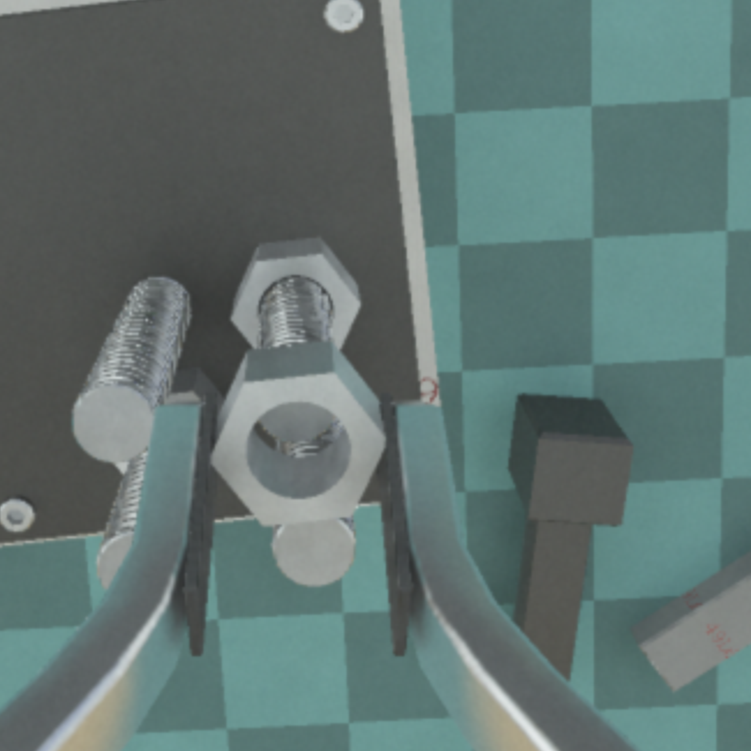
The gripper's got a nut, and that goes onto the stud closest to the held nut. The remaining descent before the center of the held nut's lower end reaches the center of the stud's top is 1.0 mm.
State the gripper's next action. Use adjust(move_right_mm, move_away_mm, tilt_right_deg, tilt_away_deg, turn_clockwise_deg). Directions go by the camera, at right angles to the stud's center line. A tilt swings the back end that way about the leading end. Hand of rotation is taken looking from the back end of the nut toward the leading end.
adjust(-0.3, -0.3, 0, 0, 0)

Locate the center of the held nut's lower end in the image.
(298, 411)

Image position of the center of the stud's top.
(295, 404)

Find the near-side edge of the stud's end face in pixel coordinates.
(295, 364)

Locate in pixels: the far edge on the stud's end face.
(295, 443)

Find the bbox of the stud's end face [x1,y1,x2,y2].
[253, 364, 338, 443]

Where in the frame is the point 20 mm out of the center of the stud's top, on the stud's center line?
(295, 506)

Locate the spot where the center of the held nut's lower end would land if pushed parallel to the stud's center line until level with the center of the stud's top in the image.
(298, 406)

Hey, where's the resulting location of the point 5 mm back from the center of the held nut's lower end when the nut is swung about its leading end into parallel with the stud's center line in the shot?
(298, 433)

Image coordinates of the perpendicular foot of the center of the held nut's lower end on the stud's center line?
(295, 408)
